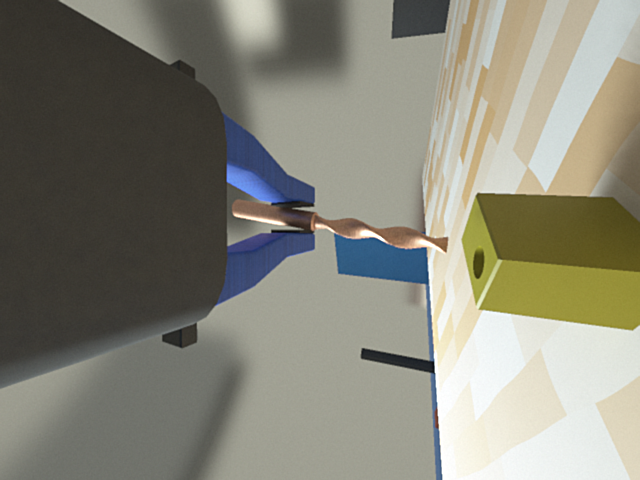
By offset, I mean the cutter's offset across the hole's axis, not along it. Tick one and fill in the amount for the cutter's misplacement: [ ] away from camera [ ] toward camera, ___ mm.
Away from camera, 10 mm
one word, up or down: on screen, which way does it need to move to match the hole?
down
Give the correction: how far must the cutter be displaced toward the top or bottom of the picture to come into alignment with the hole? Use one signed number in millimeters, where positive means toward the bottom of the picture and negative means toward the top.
+6 mm
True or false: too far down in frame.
False
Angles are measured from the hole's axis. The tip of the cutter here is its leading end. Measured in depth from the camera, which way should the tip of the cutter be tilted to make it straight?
Away from the camera
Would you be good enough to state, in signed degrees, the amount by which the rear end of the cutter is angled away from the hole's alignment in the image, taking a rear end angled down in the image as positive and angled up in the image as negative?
-6.1°
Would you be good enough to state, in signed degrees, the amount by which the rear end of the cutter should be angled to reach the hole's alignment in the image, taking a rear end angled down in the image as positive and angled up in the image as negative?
+6.1°
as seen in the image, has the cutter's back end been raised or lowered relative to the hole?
it's been raised.
